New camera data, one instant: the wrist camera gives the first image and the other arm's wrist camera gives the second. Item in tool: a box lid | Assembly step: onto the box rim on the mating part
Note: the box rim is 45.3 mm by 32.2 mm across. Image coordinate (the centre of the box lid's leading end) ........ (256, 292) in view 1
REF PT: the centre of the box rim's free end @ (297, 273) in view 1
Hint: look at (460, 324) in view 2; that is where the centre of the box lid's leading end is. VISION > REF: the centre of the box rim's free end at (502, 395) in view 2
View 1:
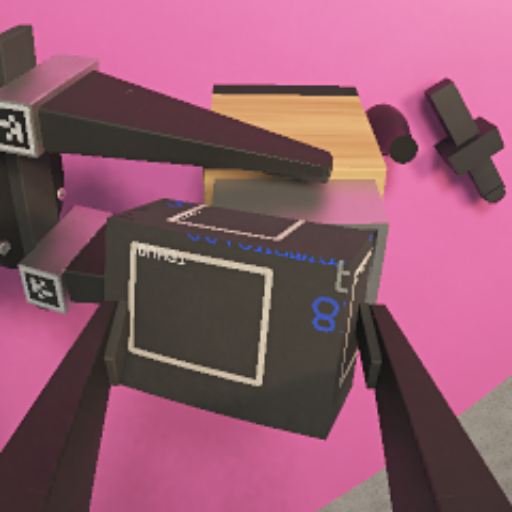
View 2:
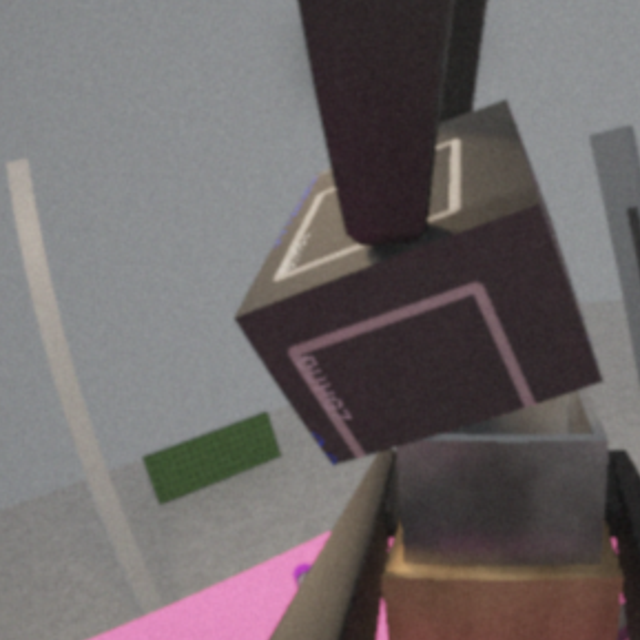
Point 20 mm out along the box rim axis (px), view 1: (302, 325)
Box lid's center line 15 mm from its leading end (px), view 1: (233, 312)
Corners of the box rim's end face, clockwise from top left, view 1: (210, 222), (389, 223), (374, 317), (212, 317)
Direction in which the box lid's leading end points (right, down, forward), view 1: [0.35, -0.06, 0.93]
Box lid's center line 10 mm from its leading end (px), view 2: (436, 273)
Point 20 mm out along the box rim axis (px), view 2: (503, 288)
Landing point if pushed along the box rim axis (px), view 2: (462, 415)
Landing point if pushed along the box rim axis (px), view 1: (256, 252)

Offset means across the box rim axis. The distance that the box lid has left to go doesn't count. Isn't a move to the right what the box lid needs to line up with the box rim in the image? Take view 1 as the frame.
Yes

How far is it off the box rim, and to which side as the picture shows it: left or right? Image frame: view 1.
10 mm to the left

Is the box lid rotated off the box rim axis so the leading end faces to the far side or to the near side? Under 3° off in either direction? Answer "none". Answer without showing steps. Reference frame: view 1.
Far side

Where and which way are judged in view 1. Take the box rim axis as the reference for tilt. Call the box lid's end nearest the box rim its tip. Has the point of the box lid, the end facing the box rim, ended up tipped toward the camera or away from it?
Away from it

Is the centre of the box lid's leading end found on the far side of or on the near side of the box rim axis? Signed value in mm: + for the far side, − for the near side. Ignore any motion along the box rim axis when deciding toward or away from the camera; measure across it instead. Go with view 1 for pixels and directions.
-8

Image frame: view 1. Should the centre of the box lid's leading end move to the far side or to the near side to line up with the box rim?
Far side

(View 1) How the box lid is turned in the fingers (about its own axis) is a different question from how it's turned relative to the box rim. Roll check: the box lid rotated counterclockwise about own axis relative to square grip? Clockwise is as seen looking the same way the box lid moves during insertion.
No

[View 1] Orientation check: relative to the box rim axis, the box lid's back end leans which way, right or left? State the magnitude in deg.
Left, 18.9°

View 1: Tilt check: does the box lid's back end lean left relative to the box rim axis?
Yes

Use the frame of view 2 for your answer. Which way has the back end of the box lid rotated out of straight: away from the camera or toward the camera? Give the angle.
Toward the camera, 21.4°

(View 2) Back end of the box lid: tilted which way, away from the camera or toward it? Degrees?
Toward the camera, 21.4°
